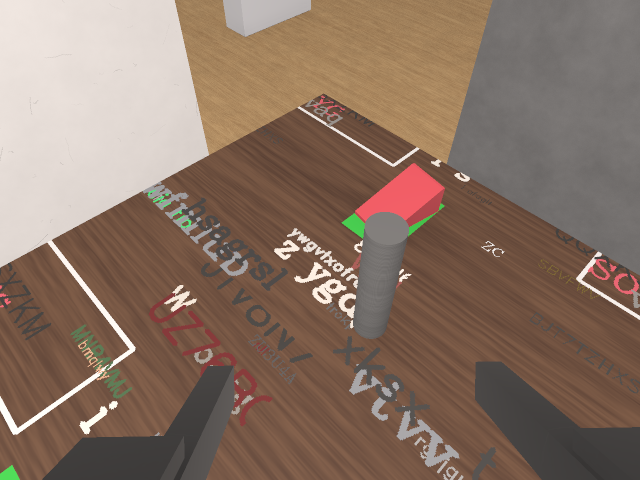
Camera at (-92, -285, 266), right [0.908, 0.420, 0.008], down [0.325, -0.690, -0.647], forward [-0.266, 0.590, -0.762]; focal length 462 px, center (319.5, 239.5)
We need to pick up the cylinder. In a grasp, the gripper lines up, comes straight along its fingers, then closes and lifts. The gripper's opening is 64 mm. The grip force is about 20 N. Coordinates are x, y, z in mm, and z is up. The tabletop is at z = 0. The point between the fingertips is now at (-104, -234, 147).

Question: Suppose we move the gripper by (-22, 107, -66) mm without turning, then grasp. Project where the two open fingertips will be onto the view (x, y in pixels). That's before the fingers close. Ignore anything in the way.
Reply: (323, 239) and (444, 238)

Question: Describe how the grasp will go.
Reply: It's held firmly, and lifts cleanly.

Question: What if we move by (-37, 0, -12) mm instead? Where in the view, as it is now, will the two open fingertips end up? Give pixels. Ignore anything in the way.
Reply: (136, 349) and (343, 346)
